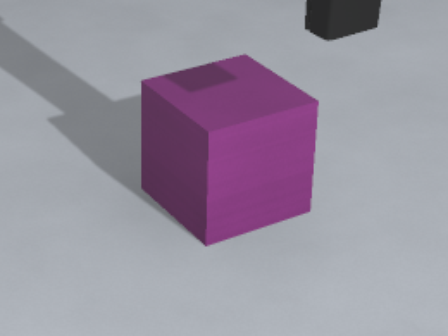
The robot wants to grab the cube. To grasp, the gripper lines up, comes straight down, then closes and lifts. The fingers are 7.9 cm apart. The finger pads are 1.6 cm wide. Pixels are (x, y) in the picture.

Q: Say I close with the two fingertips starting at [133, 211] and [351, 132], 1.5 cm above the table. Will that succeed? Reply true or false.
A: true
